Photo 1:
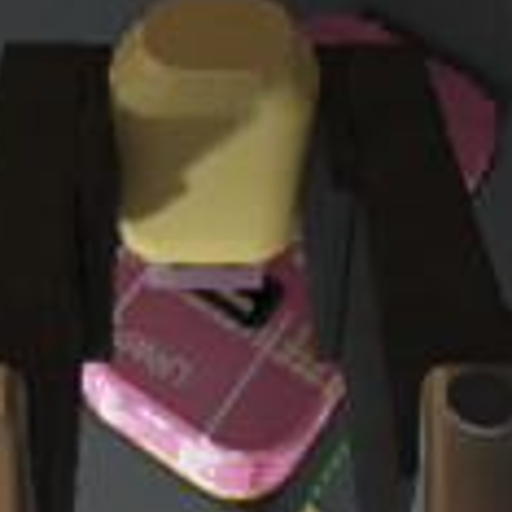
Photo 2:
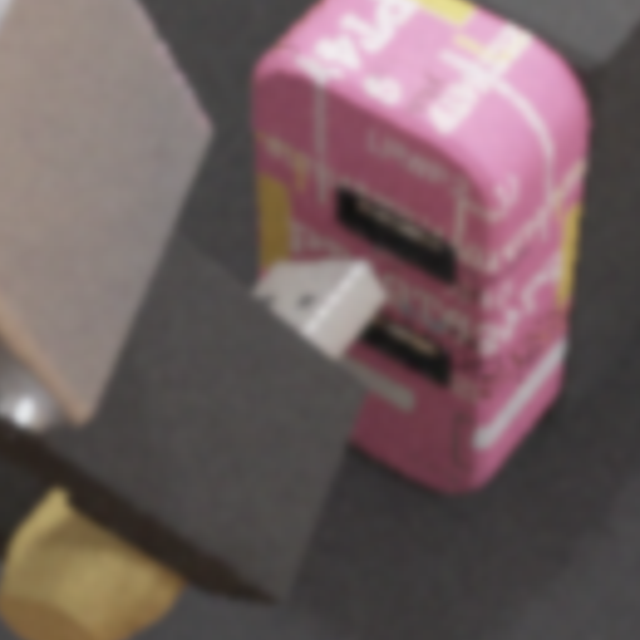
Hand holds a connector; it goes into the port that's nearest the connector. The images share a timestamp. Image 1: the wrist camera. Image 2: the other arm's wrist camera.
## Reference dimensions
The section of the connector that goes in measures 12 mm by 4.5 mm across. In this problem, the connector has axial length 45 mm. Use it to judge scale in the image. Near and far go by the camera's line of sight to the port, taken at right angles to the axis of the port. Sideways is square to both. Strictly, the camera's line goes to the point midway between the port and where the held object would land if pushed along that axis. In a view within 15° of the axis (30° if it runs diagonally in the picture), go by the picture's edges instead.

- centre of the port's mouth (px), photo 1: (220, 276)
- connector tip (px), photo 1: (204, 268)
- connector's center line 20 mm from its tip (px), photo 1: (209, 180)
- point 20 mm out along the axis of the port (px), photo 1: (233, 200)
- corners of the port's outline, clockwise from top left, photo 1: (187, 231), (278, 290), (254, 323), (163, 263)
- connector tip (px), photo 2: (332, 278)
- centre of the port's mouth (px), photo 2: (395, 235)
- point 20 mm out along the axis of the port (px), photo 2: (274, 371)
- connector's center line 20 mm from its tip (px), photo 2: (211, 425)
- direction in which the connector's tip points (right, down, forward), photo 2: [0.52, -0.69, 0.51]
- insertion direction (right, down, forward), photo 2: [0.55, -0.67, 0.50]
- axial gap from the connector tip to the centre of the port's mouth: 10.6 mm
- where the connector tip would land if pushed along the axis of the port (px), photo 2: (396, 207)
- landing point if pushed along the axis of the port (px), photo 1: (199, 305)
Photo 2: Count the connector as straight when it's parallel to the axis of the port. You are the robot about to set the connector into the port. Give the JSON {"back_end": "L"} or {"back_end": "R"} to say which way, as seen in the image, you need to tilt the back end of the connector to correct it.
{"back_end": "L"}
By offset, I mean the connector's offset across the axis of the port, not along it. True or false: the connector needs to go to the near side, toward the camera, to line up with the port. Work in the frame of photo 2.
False
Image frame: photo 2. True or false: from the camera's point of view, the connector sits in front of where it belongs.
True
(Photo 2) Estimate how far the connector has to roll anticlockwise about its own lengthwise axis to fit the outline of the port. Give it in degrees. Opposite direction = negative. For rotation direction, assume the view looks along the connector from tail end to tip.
-34.7
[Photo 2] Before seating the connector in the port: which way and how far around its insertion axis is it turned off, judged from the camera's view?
counterclockwise 34.7°
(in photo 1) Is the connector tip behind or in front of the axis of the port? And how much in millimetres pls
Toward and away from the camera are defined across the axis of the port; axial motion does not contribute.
3.8 mm in front
